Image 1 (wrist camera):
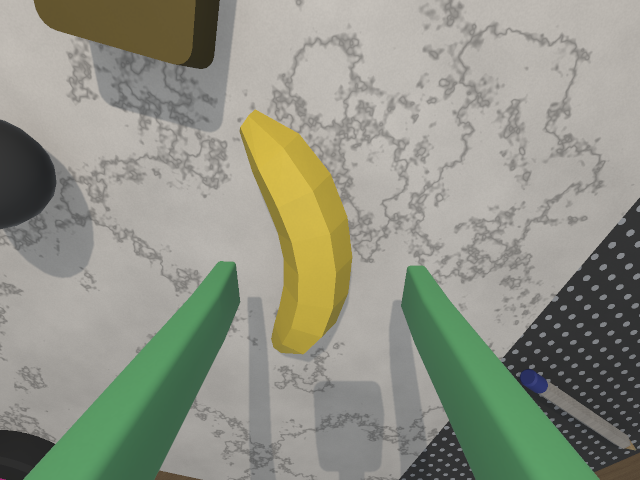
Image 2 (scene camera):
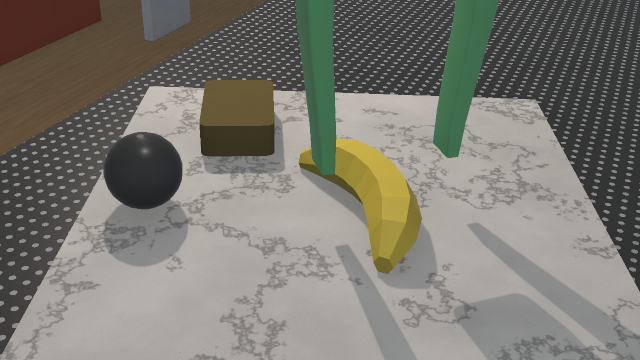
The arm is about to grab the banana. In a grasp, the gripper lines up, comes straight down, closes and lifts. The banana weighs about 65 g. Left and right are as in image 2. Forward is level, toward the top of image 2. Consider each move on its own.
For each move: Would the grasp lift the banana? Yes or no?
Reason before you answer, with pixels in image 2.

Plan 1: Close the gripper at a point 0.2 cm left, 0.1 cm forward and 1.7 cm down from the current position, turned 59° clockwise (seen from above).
Open fingertips: [335, 161] and [428, 202]
Their height above the table: 1.7 cm
Way in: a finger hits the banana at [338, 147].
Answer: No

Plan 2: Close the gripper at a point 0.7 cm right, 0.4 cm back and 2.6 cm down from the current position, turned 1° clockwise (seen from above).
Open fingertips: [340, 206] and [448, 191]
Their height above the table: 0.8 cm
Way in: clear.
The fingers overlap it by 2.0 cm from their tips.
Width at the pads: 3.2 cm
Once gripped, the pads press on it about 5° from head-on.
Weight: about 65 g
Center of mass: [370, 188], 0.8 cm horizontally from the middle of where it's gripped
The pads can hold that.
Answer: Yes
